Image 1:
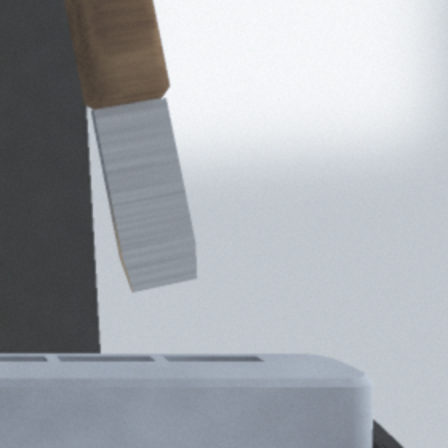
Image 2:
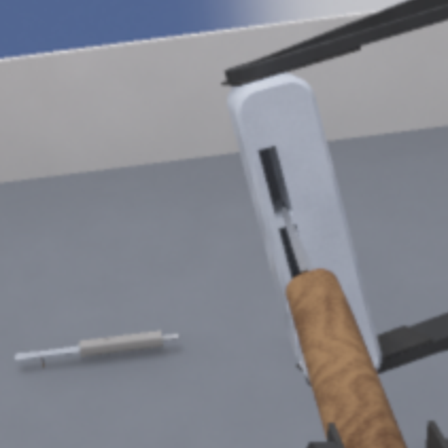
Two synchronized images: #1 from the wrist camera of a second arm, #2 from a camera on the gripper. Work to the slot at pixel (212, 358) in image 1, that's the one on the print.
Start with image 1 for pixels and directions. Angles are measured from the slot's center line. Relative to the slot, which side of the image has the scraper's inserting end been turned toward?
Right
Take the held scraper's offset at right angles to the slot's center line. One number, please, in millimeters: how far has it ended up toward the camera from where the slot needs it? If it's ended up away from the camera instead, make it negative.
+3.8 mm
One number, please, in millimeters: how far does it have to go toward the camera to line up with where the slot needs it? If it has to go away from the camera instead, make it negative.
-3.8 mm
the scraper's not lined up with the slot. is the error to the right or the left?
to the left
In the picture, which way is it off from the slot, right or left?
left
